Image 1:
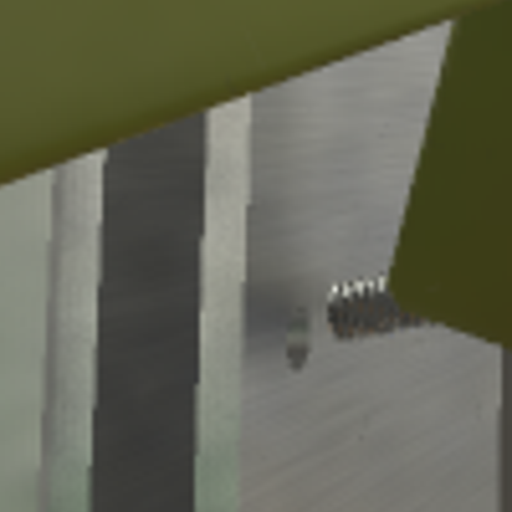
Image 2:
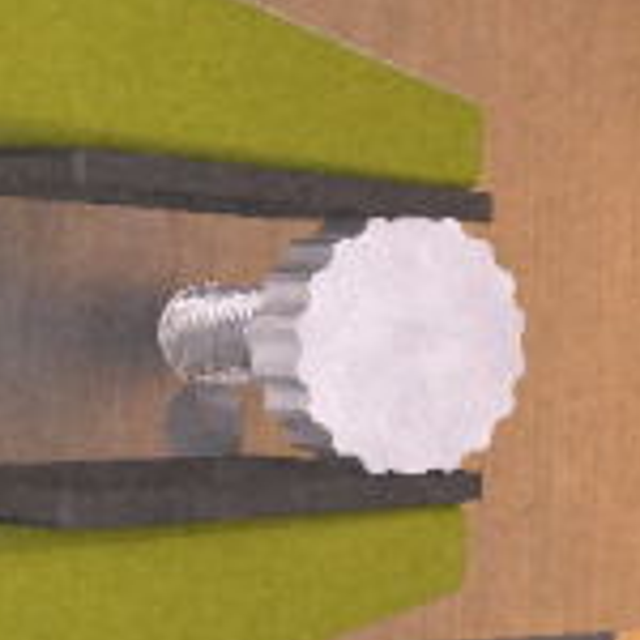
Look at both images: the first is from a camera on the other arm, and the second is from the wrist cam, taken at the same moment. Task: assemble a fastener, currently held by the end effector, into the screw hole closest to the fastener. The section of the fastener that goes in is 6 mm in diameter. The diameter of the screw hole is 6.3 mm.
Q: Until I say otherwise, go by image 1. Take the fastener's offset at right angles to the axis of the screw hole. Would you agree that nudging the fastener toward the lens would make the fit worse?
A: No
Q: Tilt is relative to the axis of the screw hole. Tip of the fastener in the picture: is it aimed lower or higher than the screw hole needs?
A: lower
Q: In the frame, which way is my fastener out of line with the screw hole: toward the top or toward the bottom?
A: top
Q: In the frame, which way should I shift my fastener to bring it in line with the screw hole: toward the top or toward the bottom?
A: bottom
